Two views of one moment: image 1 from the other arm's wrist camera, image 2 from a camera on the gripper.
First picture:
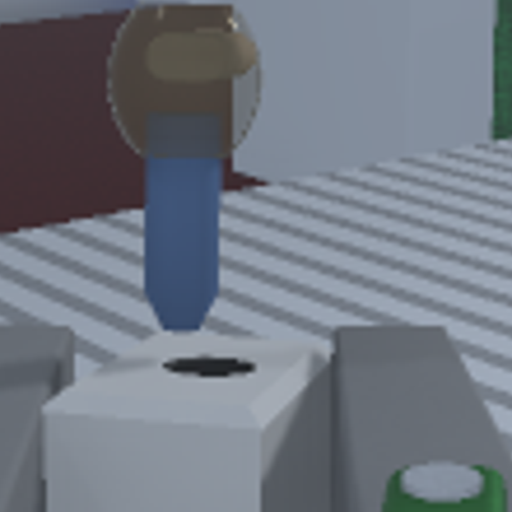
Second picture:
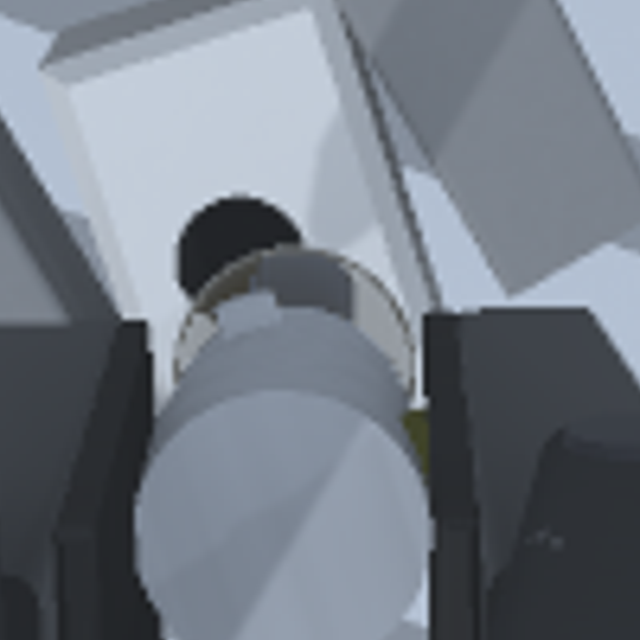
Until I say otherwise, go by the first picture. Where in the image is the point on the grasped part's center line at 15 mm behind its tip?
[184, 128]
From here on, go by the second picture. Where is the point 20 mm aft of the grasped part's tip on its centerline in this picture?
[294, 375]
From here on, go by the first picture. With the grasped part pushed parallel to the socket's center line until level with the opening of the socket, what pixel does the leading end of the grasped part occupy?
[180, 359]
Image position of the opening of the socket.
[209, 366]
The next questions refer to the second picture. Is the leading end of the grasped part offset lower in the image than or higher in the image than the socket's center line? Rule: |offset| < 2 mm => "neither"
neither
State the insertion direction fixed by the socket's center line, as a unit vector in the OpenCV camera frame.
[0.07, -0.26, 0.96]
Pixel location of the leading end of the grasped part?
[301, 288]
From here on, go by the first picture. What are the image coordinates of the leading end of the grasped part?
[180, 328]
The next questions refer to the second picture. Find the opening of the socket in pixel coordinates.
[240, 261]
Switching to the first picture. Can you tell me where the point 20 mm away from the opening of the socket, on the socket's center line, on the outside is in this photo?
[215, 94]
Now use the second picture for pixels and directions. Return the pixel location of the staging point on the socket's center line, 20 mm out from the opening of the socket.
[226, 345]
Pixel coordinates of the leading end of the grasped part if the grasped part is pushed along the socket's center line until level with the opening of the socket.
[302, 278]
